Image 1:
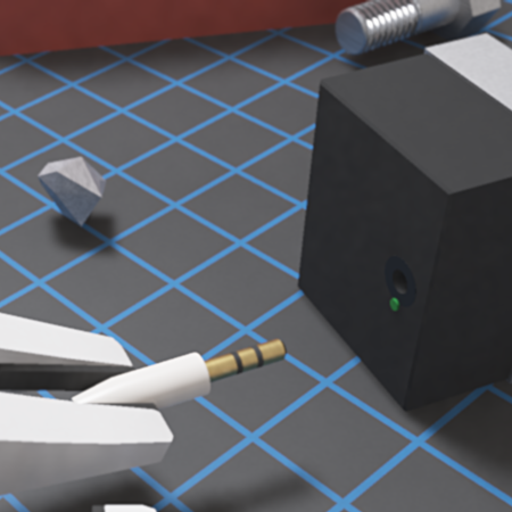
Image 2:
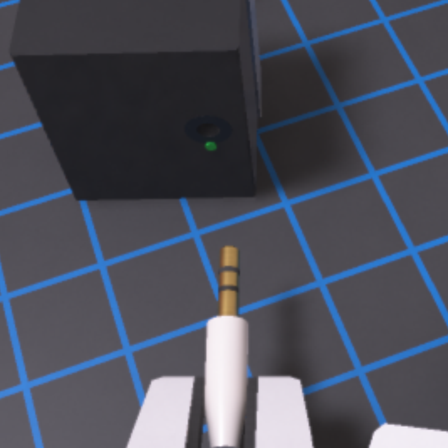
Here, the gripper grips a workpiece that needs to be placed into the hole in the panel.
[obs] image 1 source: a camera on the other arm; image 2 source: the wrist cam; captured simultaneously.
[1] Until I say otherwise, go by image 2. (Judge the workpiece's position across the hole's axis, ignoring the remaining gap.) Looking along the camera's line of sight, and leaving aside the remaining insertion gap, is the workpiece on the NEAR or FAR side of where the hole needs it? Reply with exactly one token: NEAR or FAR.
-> FAR

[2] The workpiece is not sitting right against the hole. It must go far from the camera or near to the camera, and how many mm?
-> Near to the camera, by 2.0 mm.

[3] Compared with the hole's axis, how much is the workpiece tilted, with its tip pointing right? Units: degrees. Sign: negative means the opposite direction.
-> -1

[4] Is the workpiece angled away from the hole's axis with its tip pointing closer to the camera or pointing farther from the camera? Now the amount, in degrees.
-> 0 degrees
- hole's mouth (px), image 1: (400, 281)
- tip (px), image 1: (282, 348)
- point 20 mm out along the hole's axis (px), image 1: (289, 314)
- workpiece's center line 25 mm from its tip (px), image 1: (134, 394)
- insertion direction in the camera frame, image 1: [0.94, -0.26, 0.21]
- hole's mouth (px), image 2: (208, 129)
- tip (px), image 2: (229, 248)
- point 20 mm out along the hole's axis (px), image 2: (203, 224)
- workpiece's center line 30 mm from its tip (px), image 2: (225, 420)
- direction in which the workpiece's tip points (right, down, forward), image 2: [-0.01, -0.86, 0.51]
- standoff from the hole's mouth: 23.4 mm
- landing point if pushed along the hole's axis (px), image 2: (233, 137)
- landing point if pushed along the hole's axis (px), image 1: (413, 309)
